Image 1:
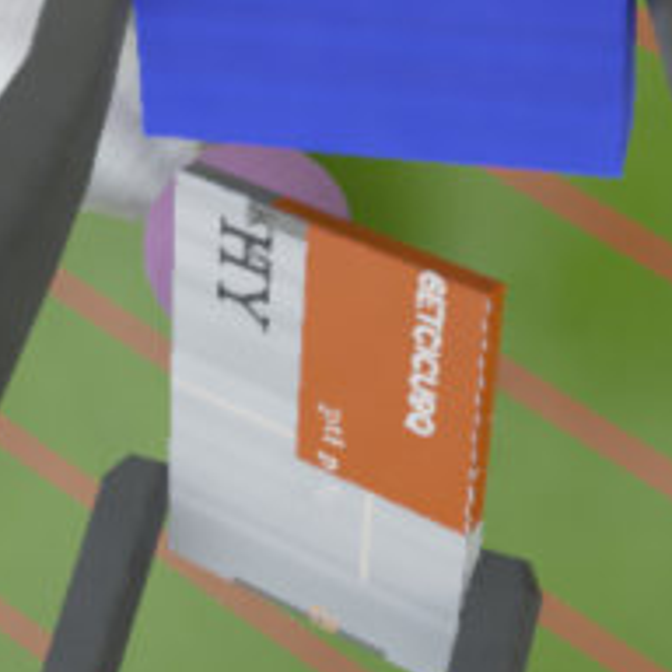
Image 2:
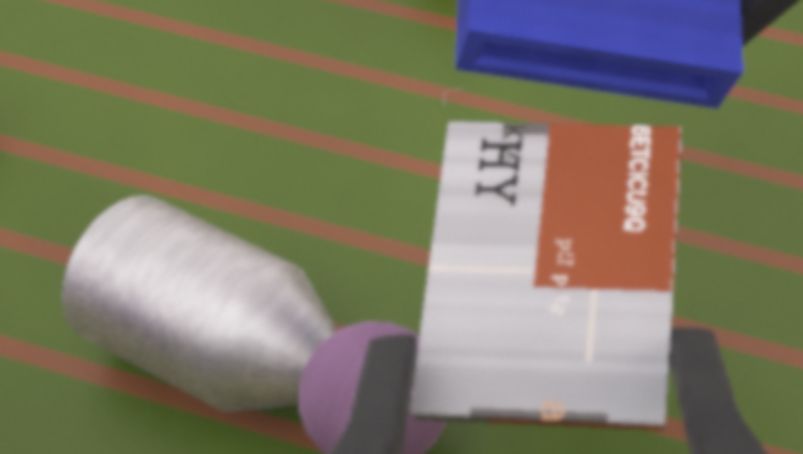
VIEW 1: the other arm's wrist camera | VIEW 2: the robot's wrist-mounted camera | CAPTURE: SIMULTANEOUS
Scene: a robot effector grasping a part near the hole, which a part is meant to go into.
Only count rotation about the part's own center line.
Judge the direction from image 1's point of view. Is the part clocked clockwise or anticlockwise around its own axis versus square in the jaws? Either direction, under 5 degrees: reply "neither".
clockwise
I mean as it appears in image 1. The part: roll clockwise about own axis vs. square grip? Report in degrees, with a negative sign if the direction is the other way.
+6.3
